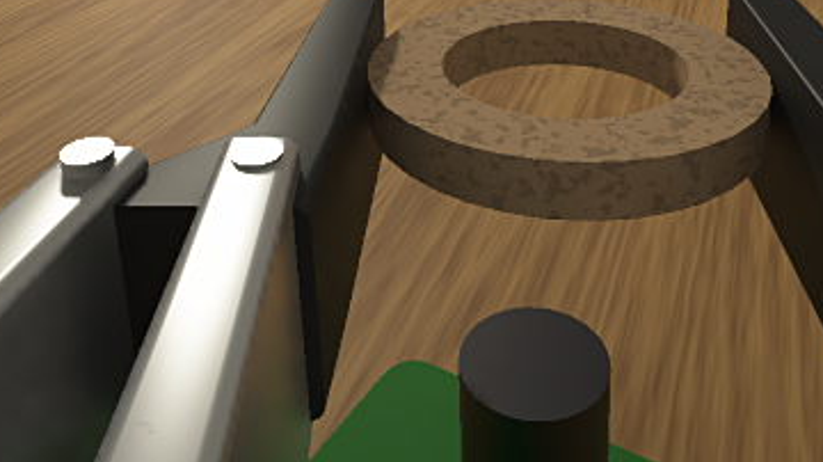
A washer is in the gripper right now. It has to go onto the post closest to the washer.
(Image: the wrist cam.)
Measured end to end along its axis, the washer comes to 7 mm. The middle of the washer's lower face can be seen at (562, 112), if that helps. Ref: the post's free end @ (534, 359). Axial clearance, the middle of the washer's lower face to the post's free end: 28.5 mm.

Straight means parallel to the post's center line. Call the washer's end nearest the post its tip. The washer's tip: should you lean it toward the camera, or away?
away
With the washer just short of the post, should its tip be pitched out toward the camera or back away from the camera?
Back away from the camera
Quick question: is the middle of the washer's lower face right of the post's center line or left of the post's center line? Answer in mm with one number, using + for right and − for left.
+3.4
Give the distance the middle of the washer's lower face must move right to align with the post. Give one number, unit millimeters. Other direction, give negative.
-3.4
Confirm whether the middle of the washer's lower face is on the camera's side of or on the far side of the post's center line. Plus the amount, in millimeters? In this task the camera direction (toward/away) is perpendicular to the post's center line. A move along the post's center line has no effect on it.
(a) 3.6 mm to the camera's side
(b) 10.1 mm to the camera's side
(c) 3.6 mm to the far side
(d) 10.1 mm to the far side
d
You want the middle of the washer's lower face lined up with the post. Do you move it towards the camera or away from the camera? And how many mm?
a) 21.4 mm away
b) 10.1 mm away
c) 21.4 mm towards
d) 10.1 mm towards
d
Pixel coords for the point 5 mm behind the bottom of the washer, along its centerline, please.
(563, 75)
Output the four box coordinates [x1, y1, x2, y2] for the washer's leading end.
[369, 41, 766, 221]
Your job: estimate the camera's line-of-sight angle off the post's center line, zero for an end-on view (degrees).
48°
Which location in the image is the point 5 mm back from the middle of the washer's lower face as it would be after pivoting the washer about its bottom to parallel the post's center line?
(563, 76)
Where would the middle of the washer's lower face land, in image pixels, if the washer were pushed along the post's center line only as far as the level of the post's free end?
(560, 304)
